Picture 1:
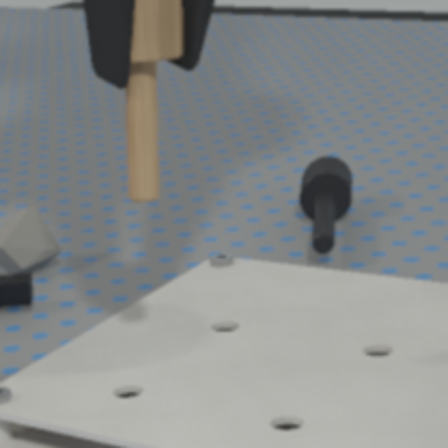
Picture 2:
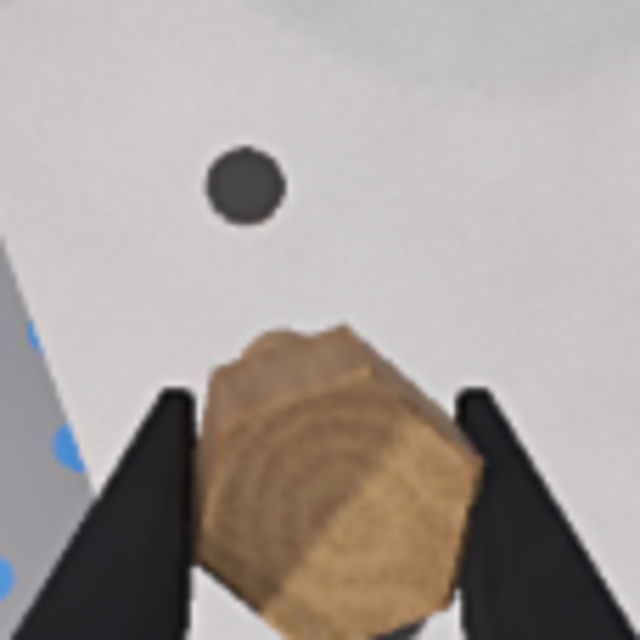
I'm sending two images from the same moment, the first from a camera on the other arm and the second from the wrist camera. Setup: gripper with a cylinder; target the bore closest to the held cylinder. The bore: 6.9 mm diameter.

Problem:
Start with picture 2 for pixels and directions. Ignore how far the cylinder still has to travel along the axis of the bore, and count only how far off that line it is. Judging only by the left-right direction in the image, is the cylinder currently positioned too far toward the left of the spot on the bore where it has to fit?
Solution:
No
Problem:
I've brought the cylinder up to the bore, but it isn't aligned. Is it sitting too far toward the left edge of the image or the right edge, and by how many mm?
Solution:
The right edge, 3.8 mm
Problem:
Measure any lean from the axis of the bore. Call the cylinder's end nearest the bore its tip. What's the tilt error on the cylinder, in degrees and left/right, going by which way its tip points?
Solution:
5° left
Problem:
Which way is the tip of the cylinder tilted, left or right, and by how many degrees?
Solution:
Left, 5 degrees
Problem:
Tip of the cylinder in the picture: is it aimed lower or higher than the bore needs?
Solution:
lower
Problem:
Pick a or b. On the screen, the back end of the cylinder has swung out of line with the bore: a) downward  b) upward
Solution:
b
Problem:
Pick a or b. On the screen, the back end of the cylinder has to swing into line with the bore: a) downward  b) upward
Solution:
a
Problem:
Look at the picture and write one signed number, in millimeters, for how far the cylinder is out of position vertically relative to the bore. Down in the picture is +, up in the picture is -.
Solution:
+5.8 mm
